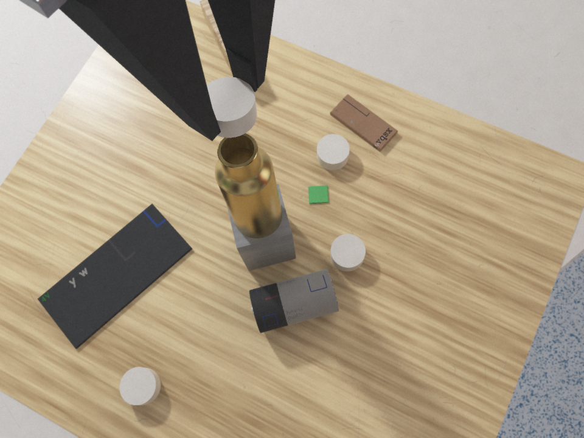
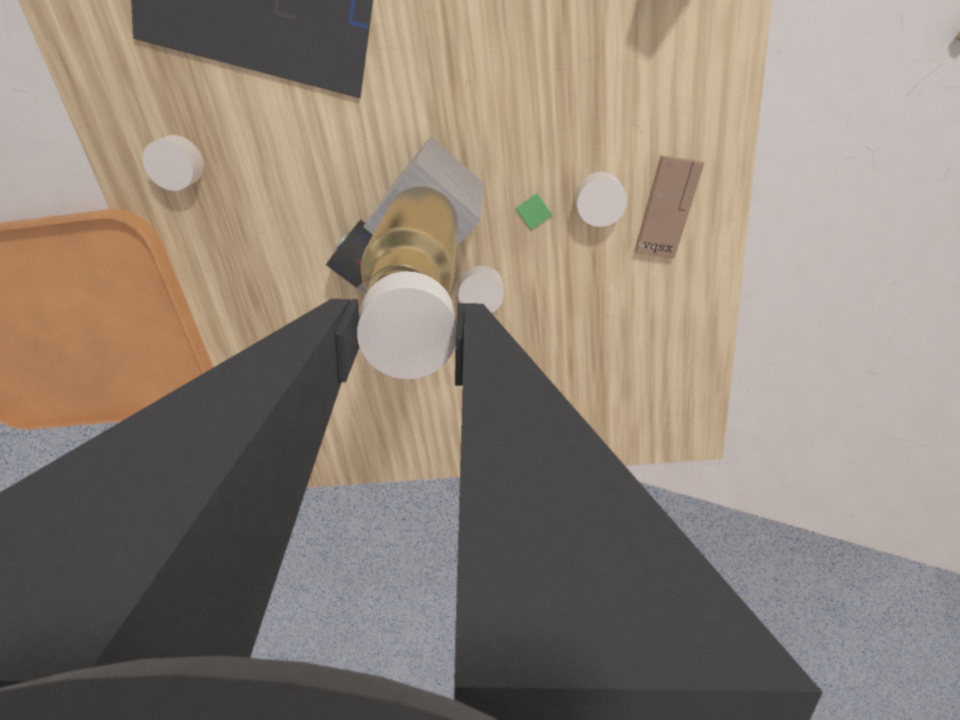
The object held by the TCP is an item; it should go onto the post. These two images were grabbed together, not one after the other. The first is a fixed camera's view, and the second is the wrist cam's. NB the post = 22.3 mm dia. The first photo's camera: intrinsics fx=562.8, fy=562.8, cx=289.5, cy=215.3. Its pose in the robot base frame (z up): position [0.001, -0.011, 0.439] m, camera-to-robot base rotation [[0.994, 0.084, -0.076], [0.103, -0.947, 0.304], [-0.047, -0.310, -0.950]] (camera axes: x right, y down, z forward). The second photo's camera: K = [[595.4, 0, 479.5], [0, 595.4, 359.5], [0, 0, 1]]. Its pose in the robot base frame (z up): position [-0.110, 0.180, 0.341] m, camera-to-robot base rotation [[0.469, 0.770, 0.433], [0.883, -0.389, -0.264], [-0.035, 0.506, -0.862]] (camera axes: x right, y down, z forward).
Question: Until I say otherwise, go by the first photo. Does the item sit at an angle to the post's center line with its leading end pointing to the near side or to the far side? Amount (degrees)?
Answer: Near side, 4°
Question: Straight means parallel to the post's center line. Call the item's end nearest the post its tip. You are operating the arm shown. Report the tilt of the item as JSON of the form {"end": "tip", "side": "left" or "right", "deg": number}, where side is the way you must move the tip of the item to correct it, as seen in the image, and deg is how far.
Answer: {"end": "tip", "side": "right", "deg": 4}
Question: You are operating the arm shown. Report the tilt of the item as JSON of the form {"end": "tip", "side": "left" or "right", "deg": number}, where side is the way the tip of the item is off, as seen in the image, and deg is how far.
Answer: {"end": "tip", "side": "left", "deg": 4}
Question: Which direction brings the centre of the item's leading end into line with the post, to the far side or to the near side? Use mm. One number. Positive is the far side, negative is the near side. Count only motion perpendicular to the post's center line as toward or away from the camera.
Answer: -5.8
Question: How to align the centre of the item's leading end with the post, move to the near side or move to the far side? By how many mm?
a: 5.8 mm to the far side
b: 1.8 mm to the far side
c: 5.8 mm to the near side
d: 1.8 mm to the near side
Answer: c
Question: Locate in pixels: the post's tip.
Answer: (237, 149)
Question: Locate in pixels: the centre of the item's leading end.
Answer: (230, 116)
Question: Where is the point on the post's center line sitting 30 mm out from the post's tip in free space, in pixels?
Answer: (228, 119)
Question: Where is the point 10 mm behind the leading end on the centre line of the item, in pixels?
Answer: (228, 103)
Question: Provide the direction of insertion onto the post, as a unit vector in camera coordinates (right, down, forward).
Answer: [0.06, 0.37, 0.93]
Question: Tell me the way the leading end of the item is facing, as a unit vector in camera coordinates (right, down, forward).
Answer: [0.02, 0.45, 0.89]
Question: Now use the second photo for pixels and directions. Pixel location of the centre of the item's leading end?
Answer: (407, 315)
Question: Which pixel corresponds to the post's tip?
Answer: (400, 296)
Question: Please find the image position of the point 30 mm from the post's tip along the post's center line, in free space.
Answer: (389, 335)
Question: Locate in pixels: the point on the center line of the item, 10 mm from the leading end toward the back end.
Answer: (407, 329)
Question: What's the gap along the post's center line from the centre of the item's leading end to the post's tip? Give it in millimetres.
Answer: 24.0 mm
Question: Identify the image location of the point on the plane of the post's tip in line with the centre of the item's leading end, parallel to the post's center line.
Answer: (414, 286)
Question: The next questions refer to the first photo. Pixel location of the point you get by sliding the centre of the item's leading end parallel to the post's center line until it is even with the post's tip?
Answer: (237, 139)
